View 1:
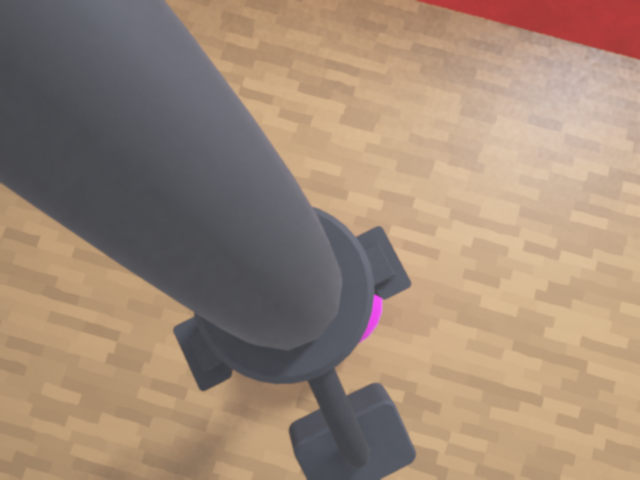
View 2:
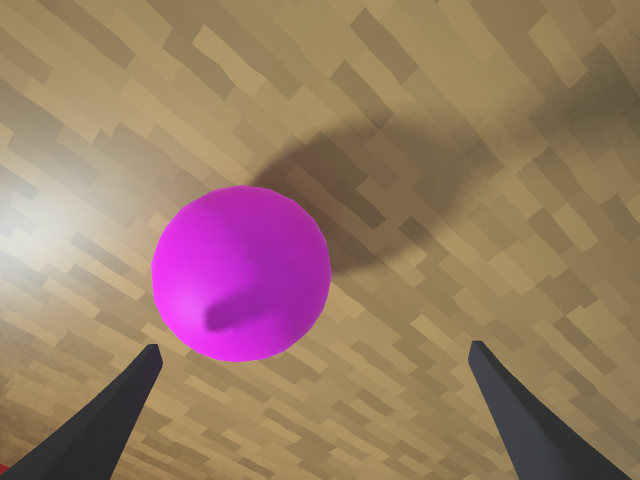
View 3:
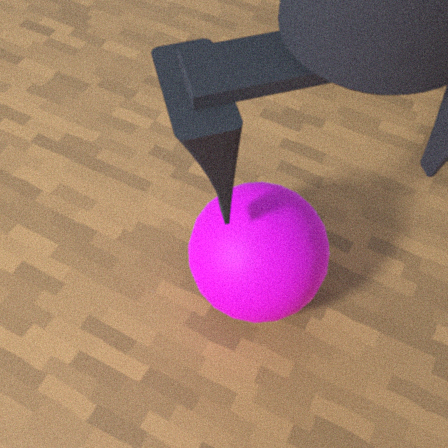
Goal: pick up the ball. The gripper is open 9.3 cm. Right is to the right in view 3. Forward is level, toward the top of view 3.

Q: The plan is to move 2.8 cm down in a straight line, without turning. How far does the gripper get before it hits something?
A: About 1.5 cm
